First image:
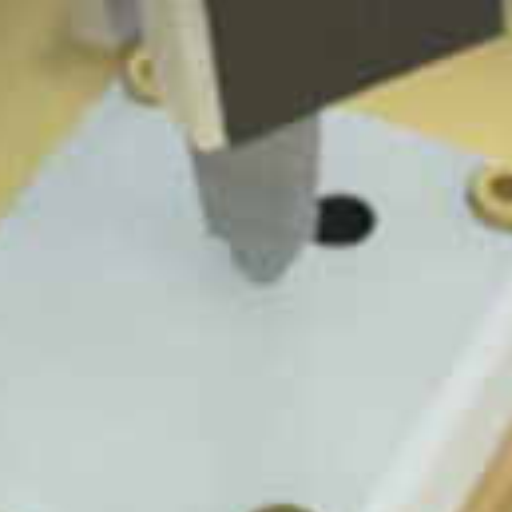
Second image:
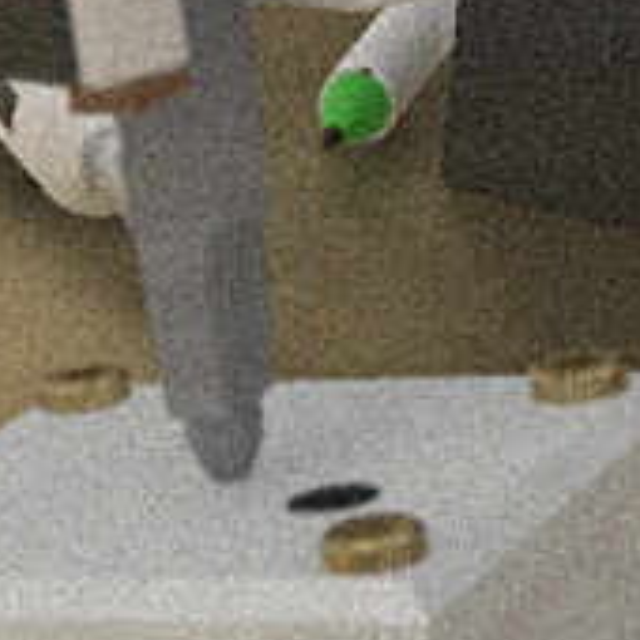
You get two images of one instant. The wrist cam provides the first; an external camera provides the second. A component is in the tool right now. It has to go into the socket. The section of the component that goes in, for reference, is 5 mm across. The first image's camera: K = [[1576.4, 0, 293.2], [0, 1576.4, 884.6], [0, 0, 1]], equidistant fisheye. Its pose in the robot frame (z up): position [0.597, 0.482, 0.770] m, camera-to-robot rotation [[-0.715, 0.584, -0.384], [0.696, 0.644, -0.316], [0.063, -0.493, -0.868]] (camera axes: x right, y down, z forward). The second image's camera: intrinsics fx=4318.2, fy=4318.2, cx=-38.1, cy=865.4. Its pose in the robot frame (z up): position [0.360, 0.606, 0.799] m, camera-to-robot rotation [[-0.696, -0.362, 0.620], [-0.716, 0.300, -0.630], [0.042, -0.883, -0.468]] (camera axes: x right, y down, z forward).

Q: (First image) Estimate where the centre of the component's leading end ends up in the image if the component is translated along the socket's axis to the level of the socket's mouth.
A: (265, 280)
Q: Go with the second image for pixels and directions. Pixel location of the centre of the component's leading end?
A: (230, 477)
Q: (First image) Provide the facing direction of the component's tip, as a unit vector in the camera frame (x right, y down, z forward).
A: [0.04, 0.33, 0.94]
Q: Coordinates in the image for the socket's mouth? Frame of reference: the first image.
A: (338, 220)
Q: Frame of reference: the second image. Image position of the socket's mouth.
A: (333, 498)
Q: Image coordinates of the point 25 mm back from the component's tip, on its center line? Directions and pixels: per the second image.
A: (184, 88)
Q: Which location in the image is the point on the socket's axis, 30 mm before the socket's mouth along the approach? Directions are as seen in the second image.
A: (262, 21)
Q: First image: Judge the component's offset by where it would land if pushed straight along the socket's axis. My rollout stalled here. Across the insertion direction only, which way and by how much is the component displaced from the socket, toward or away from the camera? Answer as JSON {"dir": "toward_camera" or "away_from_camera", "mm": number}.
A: {"dir": "toward_camera", "mm": 5.7}
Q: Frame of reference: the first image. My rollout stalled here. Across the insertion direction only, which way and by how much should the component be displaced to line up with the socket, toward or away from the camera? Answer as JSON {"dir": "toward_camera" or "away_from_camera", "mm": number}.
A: {"dir": "away_from_camera", "mm": 5.7}
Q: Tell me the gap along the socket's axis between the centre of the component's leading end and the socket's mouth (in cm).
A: 0.08 cm
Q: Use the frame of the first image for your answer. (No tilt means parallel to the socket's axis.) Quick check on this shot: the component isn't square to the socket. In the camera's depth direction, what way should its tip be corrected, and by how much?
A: Away from the camera, 2°
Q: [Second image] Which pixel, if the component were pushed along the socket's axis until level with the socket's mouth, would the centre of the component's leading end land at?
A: (232, 488)
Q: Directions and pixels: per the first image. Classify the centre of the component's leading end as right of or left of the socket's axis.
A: Left
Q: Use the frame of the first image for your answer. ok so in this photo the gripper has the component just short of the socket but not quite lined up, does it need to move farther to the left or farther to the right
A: farther to the right
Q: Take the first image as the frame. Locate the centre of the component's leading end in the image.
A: (265, 274)
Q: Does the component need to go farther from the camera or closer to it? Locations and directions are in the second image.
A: Closer to the camera, by 5.6 mm.
